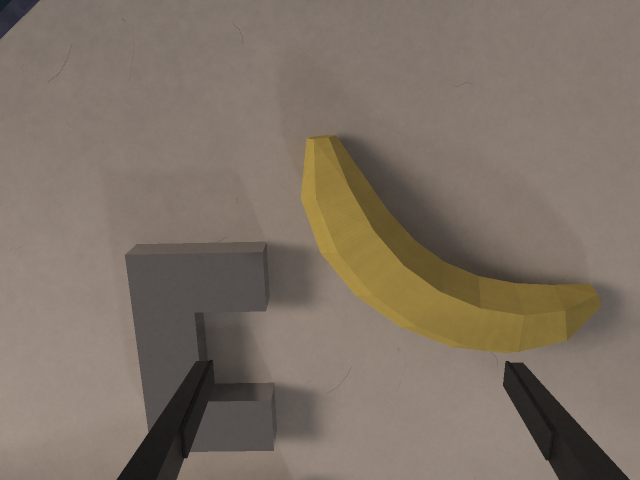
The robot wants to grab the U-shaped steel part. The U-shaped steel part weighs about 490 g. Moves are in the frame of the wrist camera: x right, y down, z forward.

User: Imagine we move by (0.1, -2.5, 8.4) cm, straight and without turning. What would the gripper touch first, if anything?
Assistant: The banana
